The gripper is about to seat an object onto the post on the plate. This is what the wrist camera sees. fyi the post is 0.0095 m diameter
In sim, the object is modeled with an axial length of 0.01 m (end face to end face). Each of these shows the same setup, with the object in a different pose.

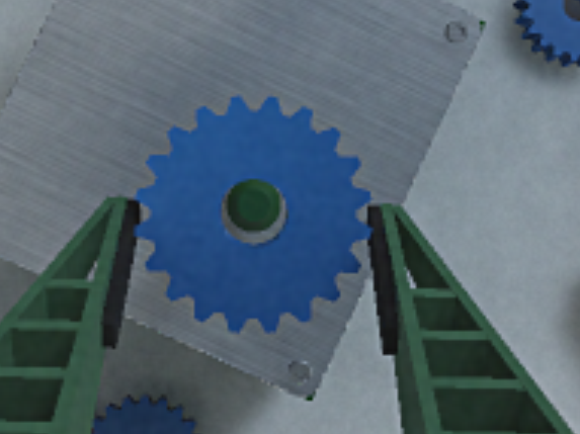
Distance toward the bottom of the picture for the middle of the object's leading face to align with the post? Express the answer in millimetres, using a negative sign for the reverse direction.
0.0
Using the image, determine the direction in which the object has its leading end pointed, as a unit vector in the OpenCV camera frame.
[-0.02, 0.06, 1.00]

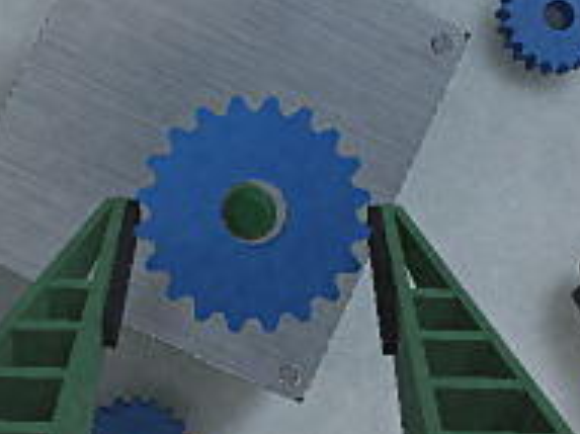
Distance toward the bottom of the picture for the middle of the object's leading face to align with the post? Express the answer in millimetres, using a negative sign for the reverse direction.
1.8
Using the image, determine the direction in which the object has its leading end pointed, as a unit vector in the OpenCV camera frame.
[-0.02, 0.06, 1.00]

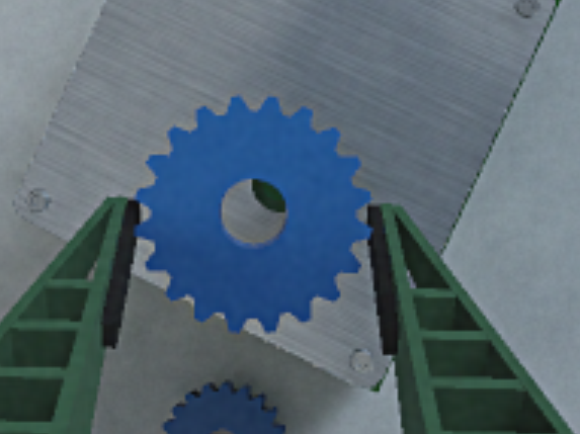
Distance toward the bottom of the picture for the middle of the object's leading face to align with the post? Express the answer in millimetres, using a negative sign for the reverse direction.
-3.7
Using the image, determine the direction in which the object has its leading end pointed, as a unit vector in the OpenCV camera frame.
[-0.02, 0.06, 1.00]

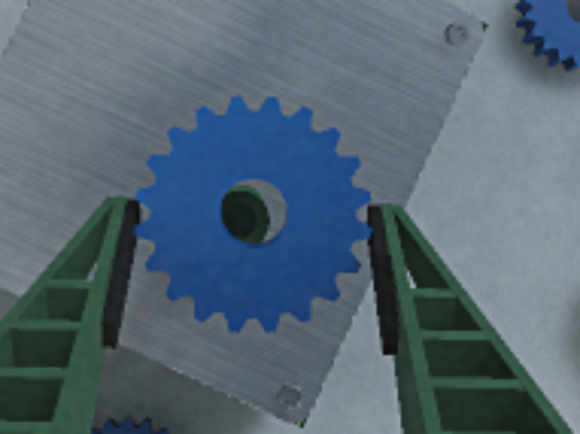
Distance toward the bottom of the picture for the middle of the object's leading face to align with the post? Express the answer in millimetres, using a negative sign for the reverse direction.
1.9
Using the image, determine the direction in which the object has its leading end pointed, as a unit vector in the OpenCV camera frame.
[-0.02, 0.06, 1.00]
